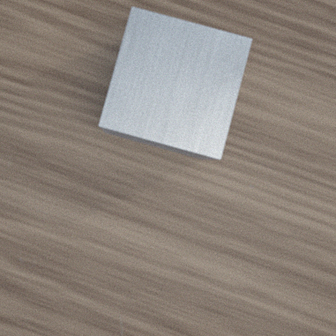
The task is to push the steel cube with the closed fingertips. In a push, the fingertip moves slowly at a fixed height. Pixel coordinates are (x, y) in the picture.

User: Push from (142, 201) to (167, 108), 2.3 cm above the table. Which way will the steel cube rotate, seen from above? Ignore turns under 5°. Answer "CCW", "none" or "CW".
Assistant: none
